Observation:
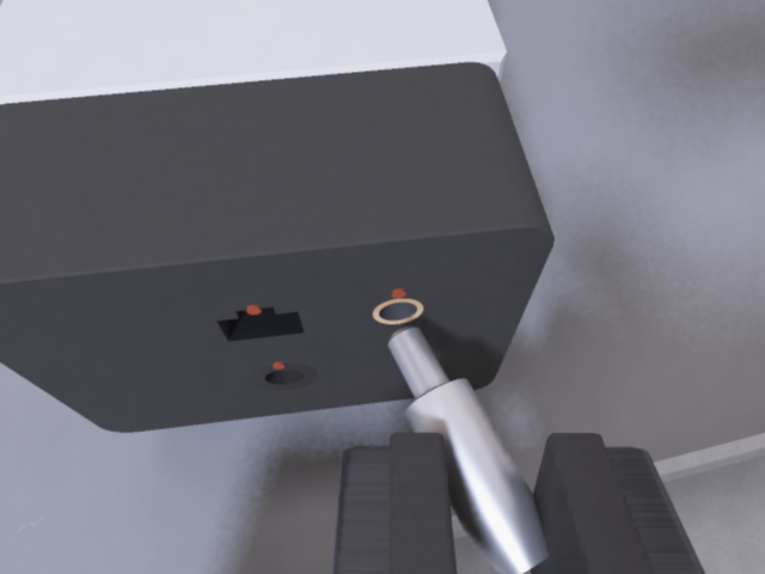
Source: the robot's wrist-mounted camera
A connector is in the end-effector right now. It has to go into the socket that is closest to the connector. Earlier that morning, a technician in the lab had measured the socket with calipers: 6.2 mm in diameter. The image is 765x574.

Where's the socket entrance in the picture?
(398, 311)
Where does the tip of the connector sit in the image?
(401, 333)
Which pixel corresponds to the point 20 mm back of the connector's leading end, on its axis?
(467, 455)
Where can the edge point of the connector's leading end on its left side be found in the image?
(390, 338)
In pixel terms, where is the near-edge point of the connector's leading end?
(401, 328)
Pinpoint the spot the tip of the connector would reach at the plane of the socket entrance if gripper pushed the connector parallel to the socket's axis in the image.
(398, 309)
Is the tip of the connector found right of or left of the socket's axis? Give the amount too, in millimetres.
0.1 mm right
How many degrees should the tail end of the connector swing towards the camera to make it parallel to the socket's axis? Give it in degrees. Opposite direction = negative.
+6
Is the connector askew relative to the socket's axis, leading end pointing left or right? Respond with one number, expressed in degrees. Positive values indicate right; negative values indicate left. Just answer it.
-18
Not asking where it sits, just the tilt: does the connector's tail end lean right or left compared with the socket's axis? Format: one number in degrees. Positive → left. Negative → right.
-18
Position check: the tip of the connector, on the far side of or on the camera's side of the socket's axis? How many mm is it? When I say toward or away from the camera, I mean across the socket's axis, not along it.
0.6 mm to the camera's side
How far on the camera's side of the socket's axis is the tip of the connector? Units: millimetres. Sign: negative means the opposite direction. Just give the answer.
+0.6
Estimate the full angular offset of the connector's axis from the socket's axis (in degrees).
19
